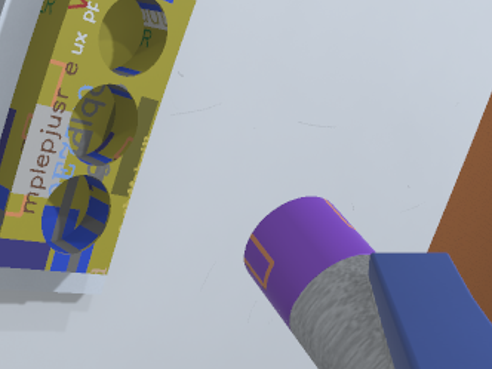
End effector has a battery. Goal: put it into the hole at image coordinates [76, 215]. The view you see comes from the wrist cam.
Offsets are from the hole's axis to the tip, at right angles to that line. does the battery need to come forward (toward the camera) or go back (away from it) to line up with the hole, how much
back, 12.1 mm
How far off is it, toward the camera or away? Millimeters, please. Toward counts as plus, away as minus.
+12.1 mm
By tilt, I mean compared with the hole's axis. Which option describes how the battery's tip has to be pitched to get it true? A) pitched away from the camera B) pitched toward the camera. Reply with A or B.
B
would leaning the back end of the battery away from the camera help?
yes
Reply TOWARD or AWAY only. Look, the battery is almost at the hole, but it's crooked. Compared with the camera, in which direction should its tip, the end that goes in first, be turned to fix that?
TOWARD
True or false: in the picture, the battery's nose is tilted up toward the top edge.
True
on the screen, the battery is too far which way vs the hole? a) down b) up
b
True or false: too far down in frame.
False
